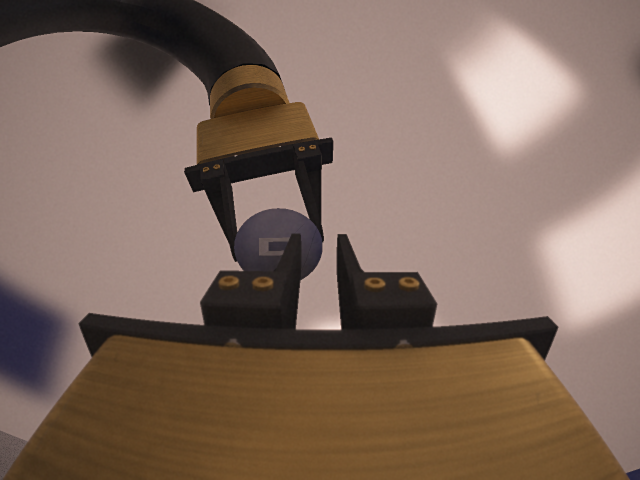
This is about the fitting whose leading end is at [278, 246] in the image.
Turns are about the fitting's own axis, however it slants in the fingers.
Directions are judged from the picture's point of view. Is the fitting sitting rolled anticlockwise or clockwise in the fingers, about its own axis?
Clockwise
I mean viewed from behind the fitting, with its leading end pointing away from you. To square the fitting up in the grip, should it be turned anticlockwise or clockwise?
Clockwise
